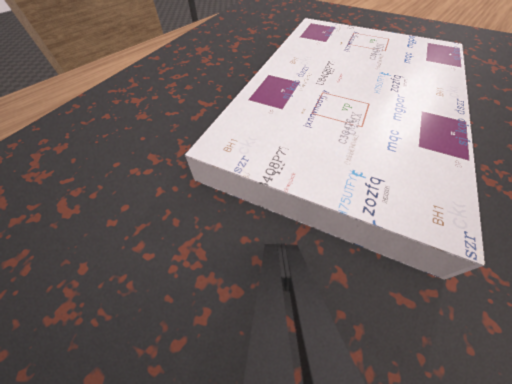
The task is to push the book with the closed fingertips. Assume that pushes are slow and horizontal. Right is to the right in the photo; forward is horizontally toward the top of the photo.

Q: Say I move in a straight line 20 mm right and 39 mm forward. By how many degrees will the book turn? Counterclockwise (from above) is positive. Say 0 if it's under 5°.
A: 0

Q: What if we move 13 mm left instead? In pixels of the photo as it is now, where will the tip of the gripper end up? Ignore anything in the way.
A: (252, 249)

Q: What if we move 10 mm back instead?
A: (281, 271)

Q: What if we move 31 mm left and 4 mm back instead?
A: (214, 257)
